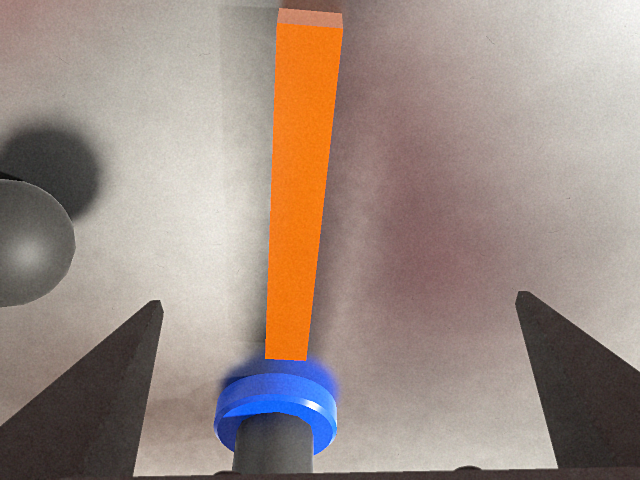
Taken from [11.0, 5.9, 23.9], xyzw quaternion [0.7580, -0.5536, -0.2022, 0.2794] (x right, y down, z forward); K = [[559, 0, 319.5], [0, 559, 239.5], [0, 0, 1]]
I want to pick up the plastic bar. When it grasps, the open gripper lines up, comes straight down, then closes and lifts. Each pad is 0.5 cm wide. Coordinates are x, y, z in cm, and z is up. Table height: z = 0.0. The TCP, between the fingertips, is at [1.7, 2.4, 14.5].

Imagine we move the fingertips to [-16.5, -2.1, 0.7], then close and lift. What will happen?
It's held firmly, and lifts cleanly.

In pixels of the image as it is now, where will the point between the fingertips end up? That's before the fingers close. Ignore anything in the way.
[306, 345]
